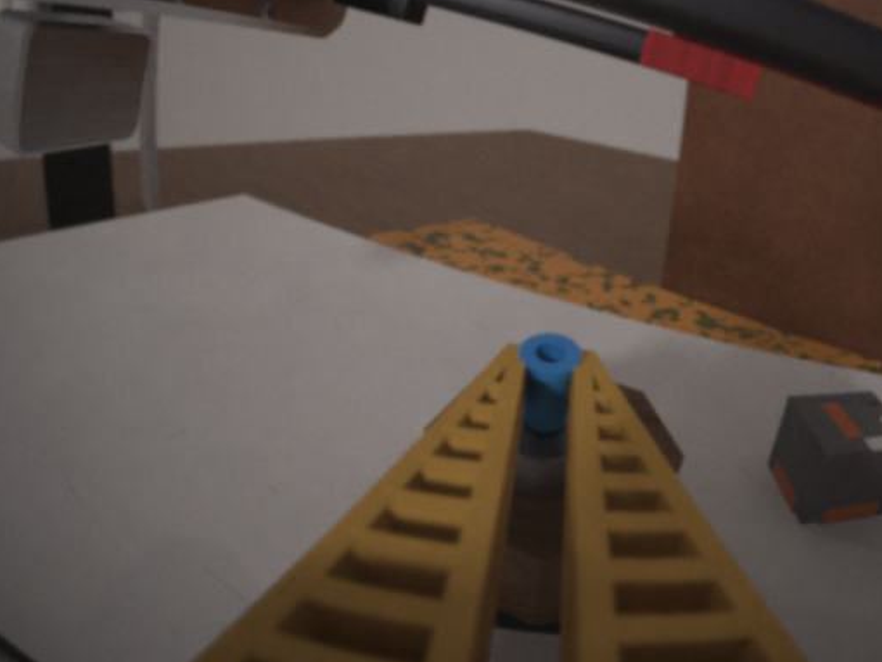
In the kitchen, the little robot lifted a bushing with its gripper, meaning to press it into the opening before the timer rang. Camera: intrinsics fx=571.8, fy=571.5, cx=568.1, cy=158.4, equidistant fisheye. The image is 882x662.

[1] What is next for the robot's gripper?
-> It's lined up and straight, so push it straight in.
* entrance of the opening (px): (544, 420)
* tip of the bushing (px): (545, 416)
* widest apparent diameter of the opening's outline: 44 px
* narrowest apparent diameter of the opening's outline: 31 px
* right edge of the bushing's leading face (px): (566, 418)
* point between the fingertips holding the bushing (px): (549, 371)
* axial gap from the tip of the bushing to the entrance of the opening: 1.2 mm
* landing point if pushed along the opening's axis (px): (544, 420)
